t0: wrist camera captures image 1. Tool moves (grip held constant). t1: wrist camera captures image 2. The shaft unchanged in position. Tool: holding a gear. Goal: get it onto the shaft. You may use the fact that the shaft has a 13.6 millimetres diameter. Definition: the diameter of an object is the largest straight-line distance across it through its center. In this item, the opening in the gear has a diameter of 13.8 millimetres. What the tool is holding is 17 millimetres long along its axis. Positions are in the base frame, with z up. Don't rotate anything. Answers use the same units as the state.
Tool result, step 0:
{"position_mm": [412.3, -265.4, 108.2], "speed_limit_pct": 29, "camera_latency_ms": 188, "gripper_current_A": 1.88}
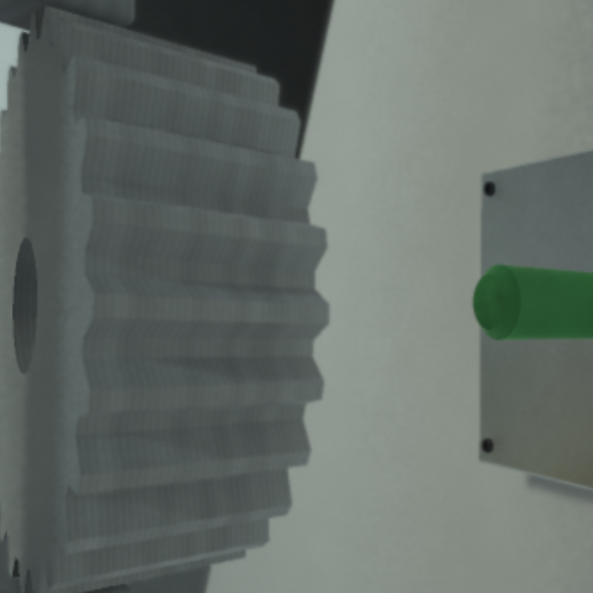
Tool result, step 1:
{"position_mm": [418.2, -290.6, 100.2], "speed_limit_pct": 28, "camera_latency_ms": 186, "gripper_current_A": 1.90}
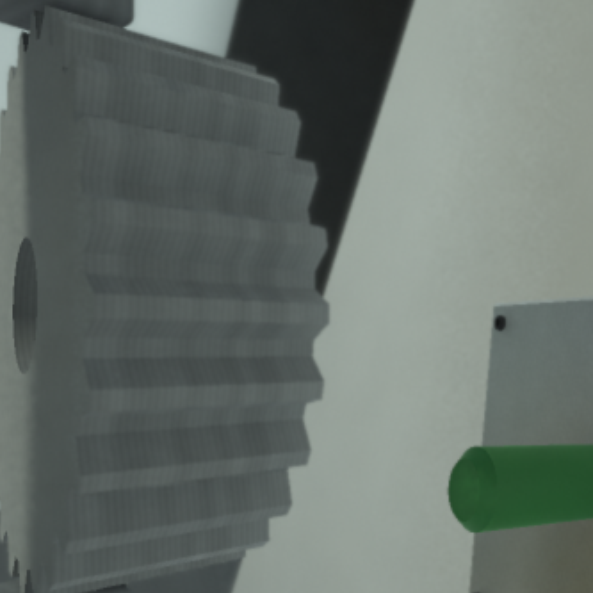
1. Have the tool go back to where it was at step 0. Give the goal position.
[412.3, -265.4, 108.2]

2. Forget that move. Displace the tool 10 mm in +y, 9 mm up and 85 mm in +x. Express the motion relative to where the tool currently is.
[85.0, 10.0, 9.0]

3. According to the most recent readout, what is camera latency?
186 ms
